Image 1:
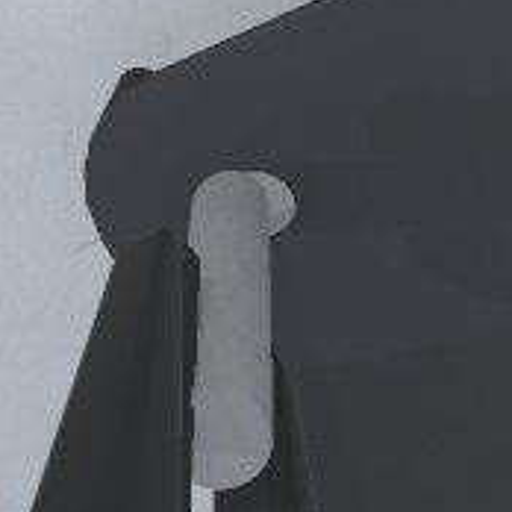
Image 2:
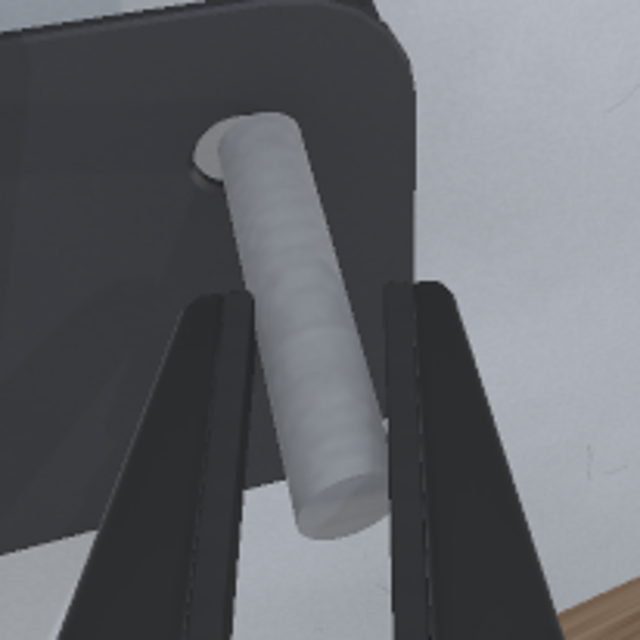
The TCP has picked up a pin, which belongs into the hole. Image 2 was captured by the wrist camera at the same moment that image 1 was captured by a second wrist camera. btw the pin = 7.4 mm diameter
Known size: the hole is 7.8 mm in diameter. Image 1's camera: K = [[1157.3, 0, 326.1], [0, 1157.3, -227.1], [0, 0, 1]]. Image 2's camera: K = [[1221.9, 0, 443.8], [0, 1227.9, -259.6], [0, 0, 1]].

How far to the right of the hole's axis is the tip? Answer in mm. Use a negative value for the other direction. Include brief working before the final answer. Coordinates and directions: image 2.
Tip at [259, 142], hole at [239, 156]
Gap along the axis ≈ 0.7 mm
Pushed straight in, it lands at [258, 137]
Its miss has a component of 22.8 px to the right
Scale that way ≈ 11.54 px/mm
Offset = 22.8 / 11.54 = 2.0 mm
So: 2.0

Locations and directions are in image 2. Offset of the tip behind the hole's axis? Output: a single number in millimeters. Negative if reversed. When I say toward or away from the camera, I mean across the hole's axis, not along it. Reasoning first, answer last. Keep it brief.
Image 2: tip at [259, 142], hole at [239, 156]
Image 1: tip at [230, 206], hole at [255, 210]
Let g be the gap along the axis, d the offset away from image 2's camera, and s the offset to the right in image 2
s ≈ 2.0 mm
In image 2 it looks -0.6 mm out along the axis: 0.66 g + 0.75 d - 0.01 s = -0.6
In image 1 it looks 0.1 mm out along the axis: 0.57 g - 0.6 d - 0.57 s = 0.1
Solving: g = 0.7 mm, d = -1.4 mm
So: -1.4

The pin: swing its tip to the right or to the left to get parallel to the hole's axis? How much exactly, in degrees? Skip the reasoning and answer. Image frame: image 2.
0 deg

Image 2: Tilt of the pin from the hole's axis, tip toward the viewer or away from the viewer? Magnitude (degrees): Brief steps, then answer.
If it were straight, the pin would be seen about 41° from end-on
It's seen about 50° from end-on
Its back end leans 50 - 41 = 9° away from the viewer, so its tip points toward the viewer
So: Toward, 9 deg
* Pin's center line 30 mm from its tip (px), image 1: [220, 421]
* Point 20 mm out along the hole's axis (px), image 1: [223, 359]
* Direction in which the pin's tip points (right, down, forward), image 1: [-0.06, -0.14, 0.99]
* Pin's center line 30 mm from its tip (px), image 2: [342, 478]
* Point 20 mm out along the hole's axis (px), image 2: [278, 335]
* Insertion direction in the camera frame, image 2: [-0.29, -0.37, 0.88]
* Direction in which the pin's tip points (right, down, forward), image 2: [-0.31, -0.50, 0.81]
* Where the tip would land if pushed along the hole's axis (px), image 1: [231, 202]
